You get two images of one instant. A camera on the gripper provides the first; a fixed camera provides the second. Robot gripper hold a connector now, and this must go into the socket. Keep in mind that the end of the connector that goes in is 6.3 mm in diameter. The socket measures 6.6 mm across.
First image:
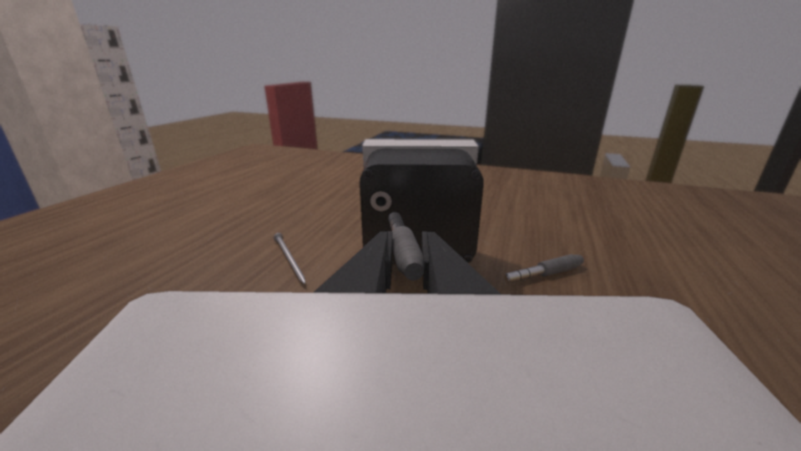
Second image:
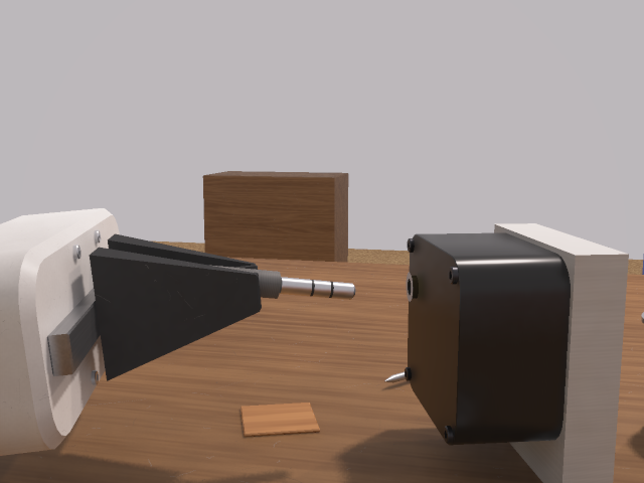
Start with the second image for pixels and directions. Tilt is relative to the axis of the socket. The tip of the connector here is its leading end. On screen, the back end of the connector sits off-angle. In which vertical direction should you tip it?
Down
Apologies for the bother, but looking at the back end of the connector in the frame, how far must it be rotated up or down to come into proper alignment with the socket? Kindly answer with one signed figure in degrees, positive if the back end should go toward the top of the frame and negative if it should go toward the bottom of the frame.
-6°
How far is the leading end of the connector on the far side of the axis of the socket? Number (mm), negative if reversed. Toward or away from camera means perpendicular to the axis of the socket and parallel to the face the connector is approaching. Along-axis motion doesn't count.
-8.6
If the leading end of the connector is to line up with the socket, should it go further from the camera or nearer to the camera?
Further
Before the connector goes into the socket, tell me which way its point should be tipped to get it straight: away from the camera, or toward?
Toward
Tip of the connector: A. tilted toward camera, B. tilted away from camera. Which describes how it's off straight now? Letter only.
B
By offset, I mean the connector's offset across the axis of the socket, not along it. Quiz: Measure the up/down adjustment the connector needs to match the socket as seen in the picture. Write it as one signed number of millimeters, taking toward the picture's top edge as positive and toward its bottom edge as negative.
+1.3 mm
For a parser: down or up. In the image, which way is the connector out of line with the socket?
down
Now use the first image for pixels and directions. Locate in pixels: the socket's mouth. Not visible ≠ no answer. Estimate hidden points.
(380, 201)
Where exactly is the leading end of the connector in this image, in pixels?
(394, 217)
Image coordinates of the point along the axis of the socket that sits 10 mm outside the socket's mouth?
(379, 208)
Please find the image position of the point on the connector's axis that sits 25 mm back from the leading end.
(400, 233)
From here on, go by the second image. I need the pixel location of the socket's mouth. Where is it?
(409, 287)
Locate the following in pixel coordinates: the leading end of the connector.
(353, 291)
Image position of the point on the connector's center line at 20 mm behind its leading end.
(303, 287)
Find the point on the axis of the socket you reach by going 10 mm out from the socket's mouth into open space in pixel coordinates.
(384, 287)
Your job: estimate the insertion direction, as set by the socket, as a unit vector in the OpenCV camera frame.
[0.99, -0.02, 0.11]
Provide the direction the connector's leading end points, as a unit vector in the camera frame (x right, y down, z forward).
[0.96, 0.10, 0.26]
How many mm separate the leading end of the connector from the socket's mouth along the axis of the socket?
23.9 mm
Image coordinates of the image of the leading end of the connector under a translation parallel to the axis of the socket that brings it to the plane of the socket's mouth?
(414, 290)
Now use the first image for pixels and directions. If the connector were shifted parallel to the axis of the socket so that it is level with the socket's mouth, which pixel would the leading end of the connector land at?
(396, 200)
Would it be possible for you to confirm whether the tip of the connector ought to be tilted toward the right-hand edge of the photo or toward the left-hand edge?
It ought to be tilted toward the right-hand edge.
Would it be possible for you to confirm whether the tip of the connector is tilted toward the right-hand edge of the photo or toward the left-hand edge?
It is tilted toward the left-hand edge.
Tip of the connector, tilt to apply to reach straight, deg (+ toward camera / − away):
9°
